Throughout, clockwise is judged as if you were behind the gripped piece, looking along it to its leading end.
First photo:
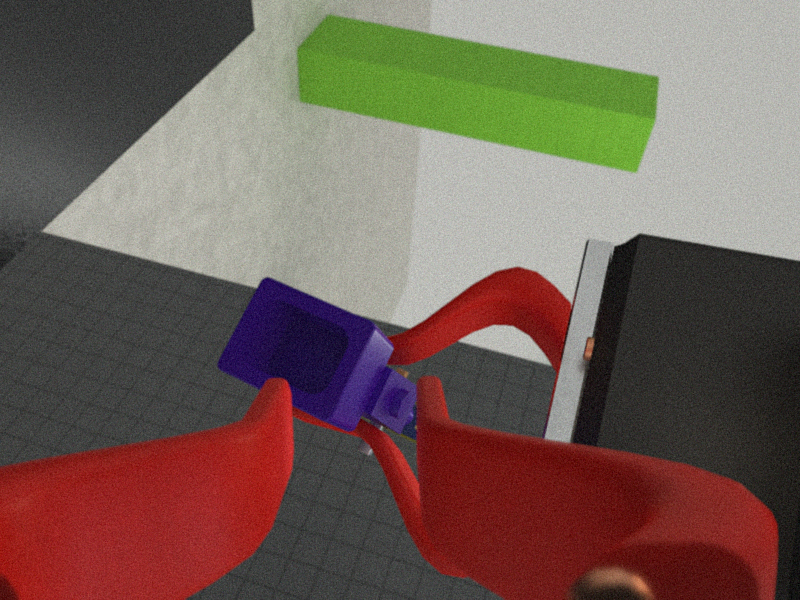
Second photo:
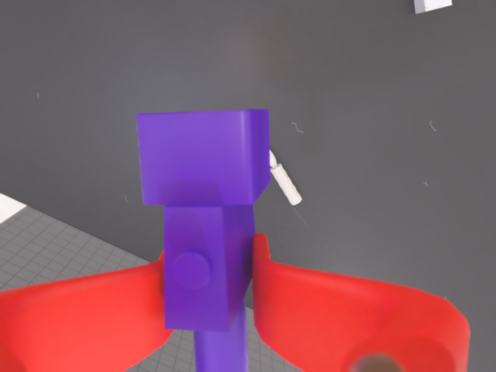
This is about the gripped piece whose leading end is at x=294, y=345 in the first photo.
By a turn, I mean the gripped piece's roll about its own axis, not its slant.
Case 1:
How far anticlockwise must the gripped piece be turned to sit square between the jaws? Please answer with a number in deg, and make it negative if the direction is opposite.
-10.2
